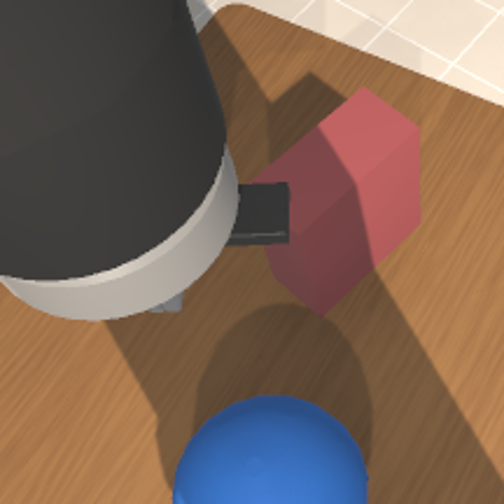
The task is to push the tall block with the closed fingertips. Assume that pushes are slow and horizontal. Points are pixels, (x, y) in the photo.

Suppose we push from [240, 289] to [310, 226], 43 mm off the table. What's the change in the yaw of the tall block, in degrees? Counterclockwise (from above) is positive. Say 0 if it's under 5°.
0
